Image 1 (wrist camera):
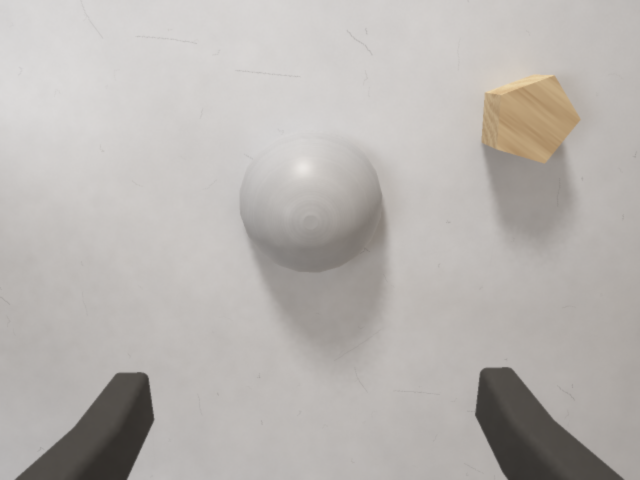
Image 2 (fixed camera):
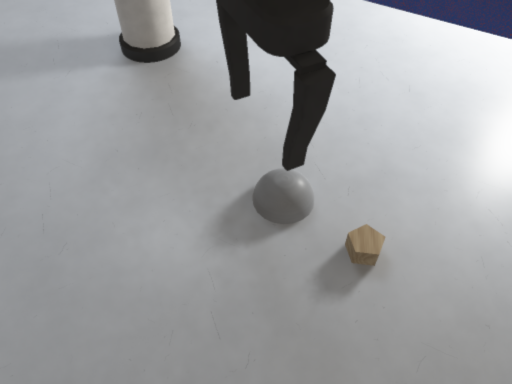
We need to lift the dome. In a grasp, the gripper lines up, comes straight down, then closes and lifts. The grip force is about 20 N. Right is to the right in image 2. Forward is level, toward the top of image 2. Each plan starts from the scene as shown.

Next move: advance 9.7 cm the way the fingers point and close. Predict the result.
It slips out of the fingers as they lift.

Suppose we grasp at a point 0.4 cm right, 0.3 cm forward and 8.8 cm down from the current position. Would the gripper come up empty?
Yes
